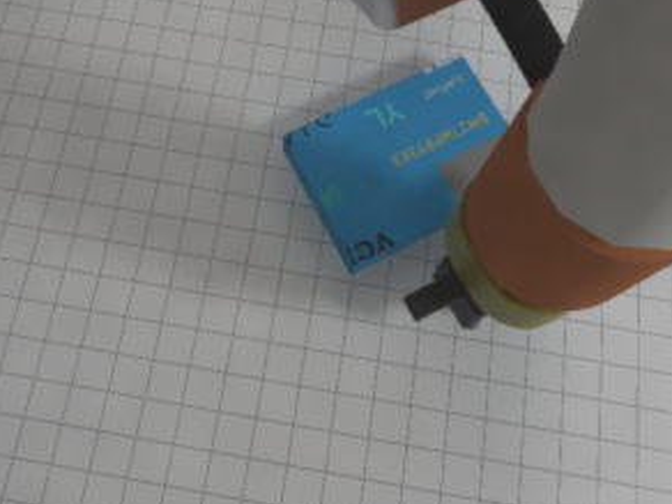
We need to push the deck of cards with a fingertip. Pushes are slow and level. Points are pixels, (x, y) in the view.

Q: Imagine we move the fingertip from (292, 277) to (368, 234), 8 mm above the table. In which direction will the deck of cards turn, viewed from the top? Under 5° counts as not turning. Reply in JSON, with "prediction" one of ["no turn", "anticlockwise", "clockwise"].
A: {"prediction": "anticlockwise"}
